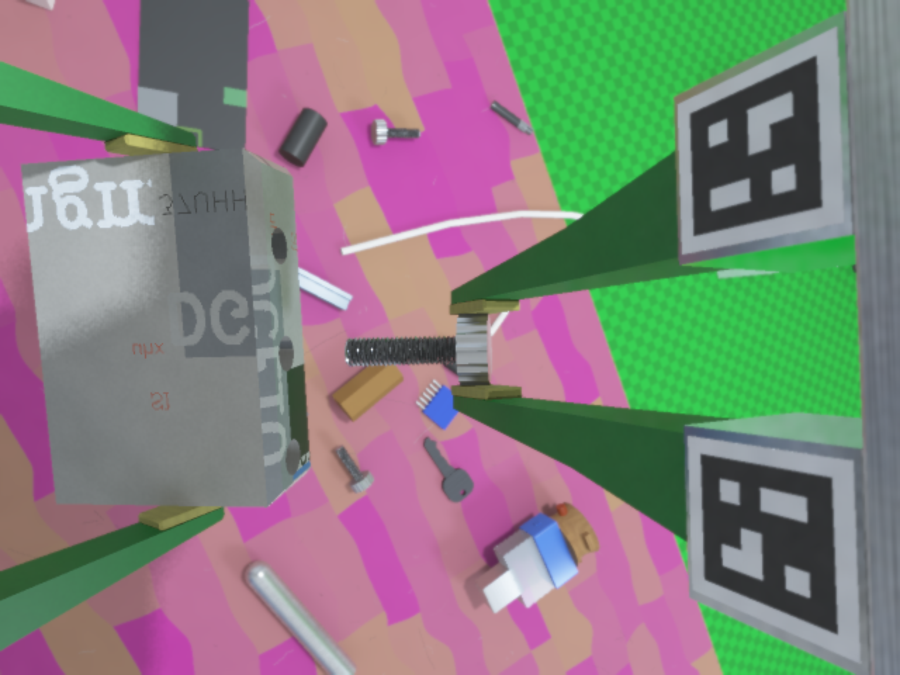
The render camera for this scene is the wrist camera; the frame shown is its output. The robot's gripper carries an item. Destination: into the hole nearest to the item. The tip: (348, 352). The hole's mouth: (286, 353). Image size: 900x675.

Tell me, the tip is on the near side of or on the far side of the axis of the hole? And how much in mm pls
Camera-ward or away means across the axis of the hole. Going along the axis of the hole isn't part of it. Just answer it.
0 mm
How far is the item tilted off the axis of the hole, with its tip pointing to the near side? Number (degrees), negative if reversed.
0.0
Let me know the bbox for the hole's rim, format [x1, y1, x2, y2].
[278, 335, 293, 371]
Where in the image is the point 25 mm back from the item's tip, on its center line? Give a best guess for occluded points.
(470, 349)
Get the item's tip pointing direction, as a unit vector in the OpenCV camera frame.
[-0.99, 0.02, 0.13]
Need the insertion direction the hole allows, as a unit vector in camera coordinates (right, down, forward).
[-0.99, 0.02, 0.13]
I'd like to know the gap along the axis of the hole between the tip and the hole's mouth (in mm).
13 mm
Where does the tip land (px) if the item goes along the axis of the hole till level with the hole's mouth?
(286, 353)
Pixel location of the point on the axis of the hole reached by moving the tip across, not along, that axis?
(348, 352)
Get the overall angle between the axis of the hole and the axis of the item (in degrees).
0.0°
